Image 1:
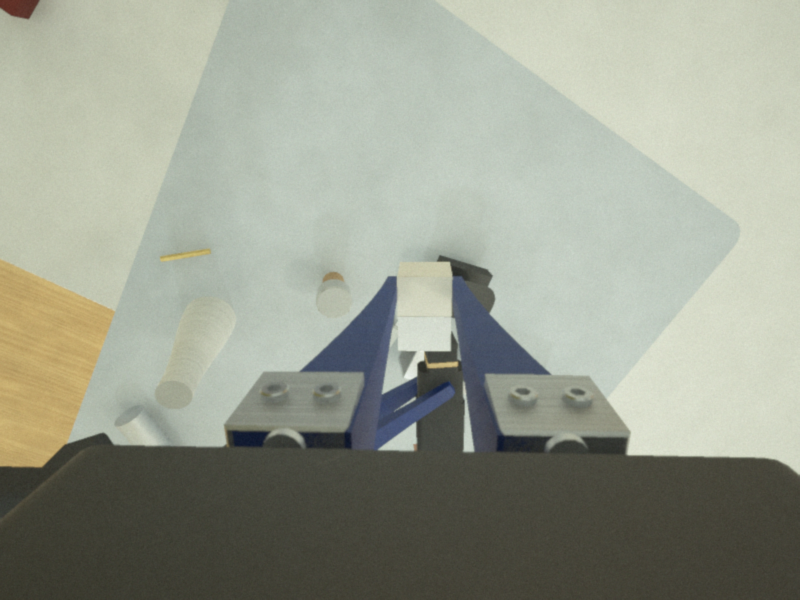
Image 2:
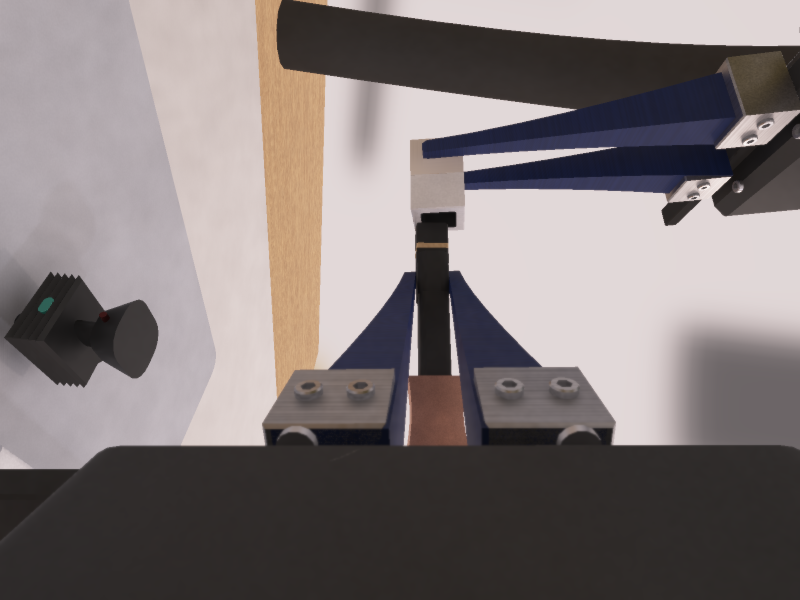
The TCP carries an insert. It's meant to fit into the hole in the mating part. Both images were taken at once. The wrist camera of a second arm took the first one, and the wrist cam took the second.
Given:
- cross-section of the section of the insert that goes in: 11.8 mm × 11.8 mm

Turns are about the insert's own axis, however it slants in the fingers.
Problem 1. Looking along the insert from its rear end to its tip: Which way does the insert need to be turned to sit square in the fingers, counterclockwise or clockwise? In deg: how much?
5° counterclockwise
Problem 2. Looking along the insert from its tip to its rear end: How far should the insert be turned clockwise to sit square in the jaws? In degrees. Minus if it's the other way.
5
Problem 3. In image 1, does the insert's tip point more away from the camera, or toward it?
toward
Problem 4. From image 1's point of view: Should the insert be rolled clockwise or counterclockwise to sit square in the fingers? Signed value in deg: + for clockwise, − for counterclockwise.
5
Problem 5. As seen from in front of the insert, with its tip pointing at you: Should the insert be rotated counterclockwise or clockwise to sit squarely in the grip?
clockwise
